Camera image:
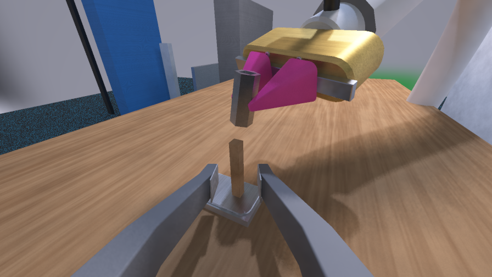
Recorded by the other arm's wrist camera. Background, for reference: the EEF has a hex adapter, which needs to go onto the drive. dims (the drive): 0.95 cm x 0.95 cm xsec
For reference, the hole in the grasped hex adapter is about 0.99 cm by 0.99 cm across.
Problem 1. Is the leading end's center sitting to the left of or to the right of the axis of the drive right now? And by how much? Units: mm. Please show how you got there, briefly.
Leading end at (241, 122), drive at (236, 141)
Gap along the axis ≈ 15.6 mm
Pushed straight on, it lands at (241, 138)
Its miss has a component of 5.6 px to the right
Scale that way ≈ 1.14 px/mm
Offset = 5.6 / 1.14 = 4.9 mm
Answer: 4.9 mm right
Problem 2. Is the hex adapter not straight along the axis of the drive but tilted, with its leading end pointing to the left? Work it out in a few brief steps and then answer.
Leading end at (241, 122)
30 mm back along its center line: (245, 87)
If it were straight, that would be at (240, 86)
The difference has a component of 5.5 px to the right
At about 1.29 px/mm, that's 5.5 / 1.29 = 4.3 mm
Its rear end leans asin(4.3 / 30) = 8° that way, so its leading end points to the left
Answer: Yes
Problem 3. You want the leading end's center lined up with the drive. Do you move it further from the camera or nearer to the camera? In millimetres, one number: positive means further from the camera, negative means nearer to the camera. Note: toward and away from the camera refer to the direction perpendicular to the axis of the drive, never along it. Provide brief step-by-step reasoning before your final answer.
Leading end at (241, 122), drive at (236, 141)
Gap along the axis ≈ 15.6 mm
Pushed straight on, it lands at (241, 138)
Its miss has a component of 2.8 px further from the camera
Scale that way ≈ 0.53 px/mm
Offset = 2.8 / 0.53 = 5.3 mm
Answer: -5.3
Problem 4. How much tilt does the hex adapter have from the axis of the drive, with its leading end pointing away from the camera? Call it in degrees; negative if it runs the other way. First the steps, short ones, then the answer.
If it were straight, the hex adapter would be seen about 68° from end-on
It's seen about 64° from end-on
Its rear end leans 68 - 64 = 4° nearer to the camera, so its leading end points further from the camera
Answer: 4
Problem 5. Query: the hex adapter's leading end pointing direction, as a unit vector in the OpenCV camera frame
[-0.13, 0.85, 0.50]
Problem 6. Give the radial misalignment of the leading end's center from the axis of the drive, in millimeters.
7.2
